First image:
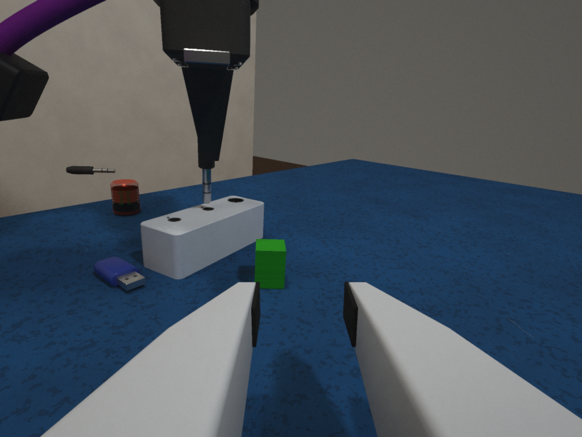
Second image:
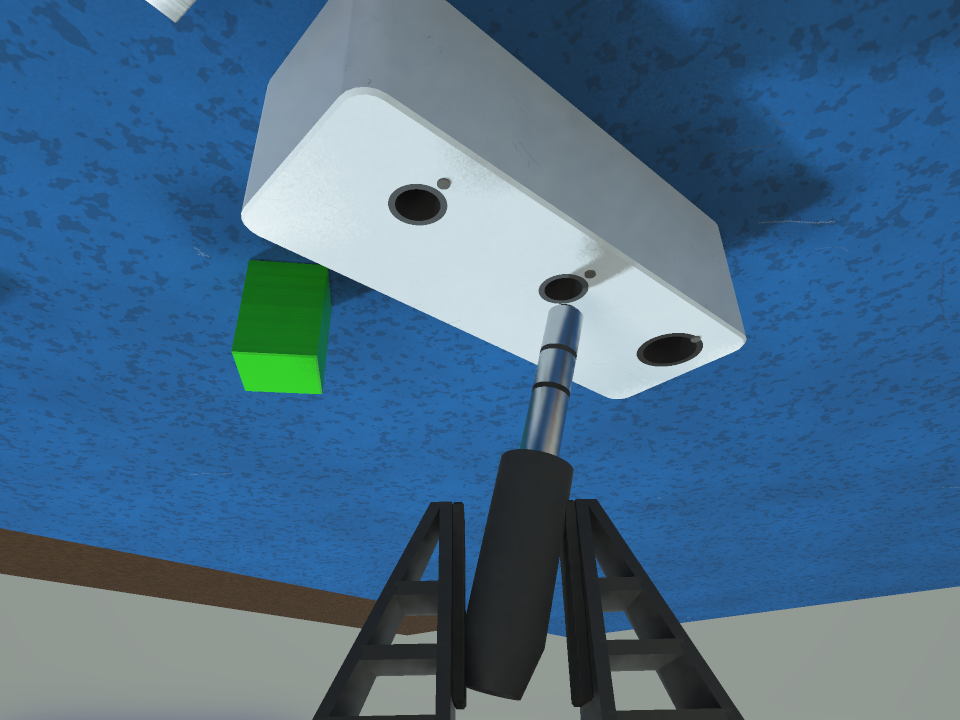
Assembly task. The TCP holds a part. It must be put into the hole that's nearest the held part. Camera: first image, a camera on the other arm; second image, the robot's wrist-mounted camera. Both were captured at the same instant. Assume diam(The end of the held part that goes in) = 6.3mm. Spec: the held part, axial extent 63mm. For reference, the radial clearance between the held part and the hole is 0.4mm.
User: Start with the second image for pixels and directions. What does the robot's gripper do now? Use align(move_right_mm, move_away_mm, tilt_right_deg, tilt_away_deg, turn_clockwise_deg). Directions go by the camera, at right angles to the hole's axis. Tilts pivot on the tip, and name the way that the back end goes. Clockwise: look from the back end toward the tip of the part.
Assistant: align(-0.2, 0.8, 14, 2, 0)
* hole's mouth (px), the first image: (208, 208)
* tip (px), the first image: (207, 202)
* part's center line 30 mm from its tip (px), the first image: (206, 166)
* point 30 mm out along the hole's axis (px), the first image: (207, 170)
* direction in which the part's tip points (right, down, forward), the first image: [-0.11, 0.85, 0.52]
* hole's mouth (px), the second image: (563, 289)
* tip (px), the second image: (566, 311)
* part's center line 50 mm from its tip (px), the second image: (512, 592)
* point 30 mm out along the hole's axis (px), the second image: (578, 438)
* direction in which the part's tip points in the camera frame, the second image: [0.22, -0.85, 0.49]
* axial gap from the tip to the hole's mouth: 6 mm
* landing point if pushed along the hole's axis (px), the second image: (564, 286)
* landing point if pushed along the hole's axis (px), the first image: (207, 208)
